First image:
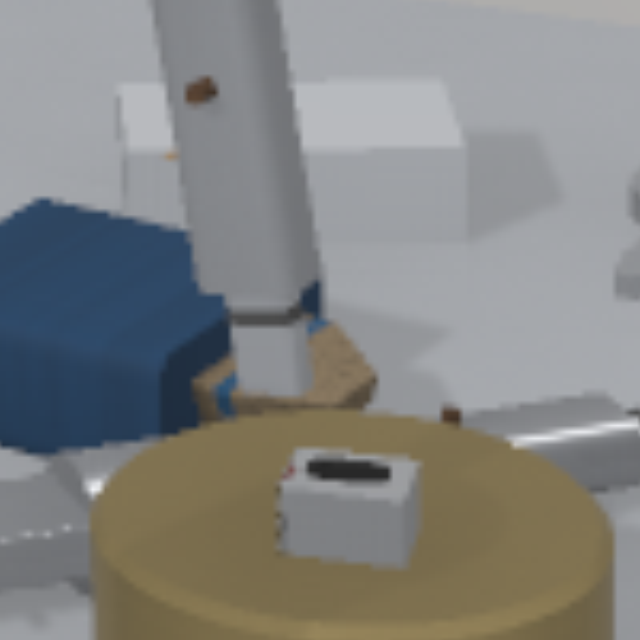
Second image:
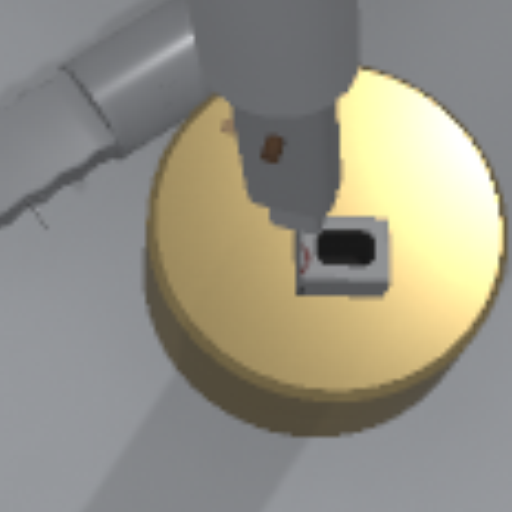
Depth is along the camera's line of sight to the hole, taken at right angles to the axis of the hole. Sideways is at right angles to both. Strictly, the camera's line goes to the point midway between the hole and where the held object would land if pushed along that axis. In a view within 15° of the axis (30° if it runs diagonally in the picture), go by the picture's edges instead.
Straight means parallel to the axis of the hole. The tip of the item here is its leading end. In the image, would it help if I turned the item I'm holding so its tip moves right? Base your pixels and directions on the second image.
No
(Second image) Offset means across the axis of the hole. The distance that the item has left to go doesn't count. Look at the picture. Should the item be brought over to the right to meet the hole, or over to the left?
right
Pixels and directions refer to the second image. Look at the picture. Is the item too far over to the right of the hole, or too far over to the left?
left
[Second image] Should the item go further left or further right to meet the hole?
right
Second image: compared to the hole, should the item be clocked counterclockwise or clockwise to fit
counterclockwise
